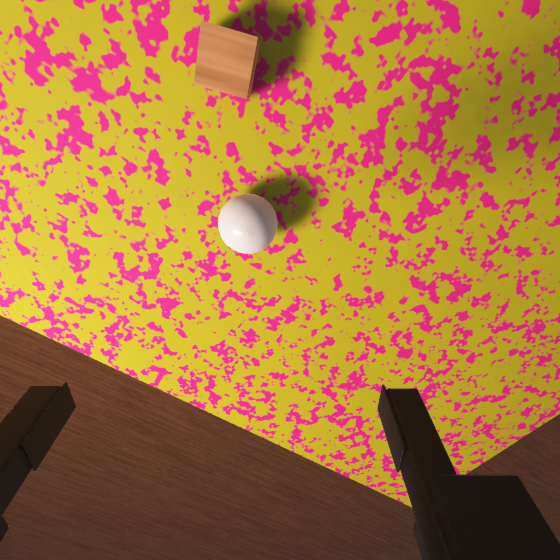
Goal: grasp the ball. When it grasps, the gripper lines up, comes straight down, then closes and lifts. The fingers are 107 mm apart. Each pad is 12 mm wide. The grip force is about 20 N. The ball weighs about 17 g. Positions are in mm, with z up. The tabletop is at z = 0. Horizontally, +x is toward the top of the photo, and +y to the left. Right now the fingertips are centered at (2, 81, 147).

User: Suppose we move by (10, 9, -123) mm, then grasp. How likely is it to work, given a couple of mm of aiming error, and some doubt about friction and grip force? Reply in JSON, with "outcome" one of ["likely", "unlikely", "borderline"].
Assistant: {"outcome": "borderline"}
